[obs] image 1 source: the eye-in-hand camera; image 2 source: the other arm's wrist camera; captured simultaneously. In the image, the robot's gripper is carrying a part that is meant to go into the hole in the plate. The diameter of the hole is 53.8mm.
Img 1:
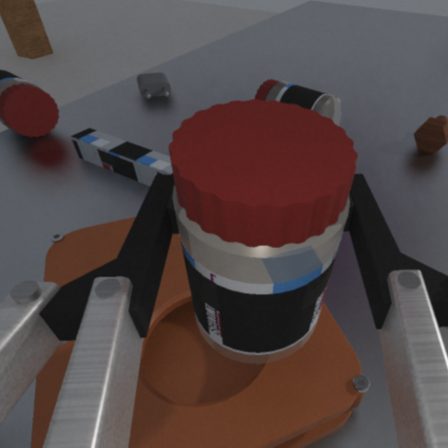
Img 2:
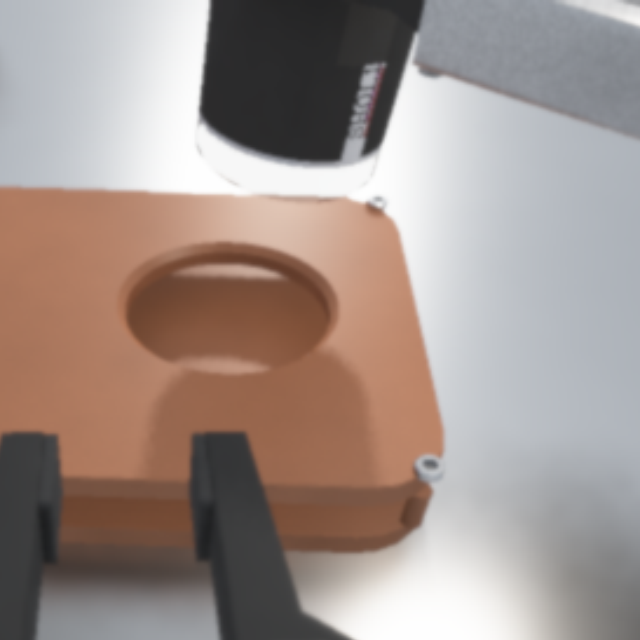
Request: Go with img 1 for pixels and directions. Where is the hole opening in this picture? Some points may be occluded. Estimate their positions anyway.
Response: (205, 338)
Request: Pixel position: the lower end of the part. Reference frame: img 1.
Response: (257, 307)
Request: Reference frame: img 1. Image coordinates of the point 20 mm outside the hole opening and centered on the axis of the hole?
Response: (199, 310)
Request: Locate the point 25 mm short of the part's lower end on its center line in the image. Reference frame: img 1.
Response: (259, 266)
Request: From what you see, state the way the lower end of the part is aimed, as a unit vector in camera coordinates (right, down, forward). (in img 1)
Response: [-0.09, 0.68, 0.73]
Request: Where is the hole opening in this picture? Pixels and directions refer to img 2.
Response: (227, 302)
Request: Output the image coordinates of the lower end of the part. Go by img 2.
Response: (283, 159)
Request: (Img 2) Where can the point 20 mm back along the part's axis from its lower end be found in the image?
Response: (301, 71)
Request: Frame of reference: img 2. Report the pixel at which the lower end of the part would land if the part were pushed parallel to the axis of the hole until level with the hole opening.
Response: (273, 260)
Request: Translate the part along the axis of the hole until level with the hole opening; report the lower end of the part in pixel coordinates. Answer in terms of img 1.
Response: (259, 346)
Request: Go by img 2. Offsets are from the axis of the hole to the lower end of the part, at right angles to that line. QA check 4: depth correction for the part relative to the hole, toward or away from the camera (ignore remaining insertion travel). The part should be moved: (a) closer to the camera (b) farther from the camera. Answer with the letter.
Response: a
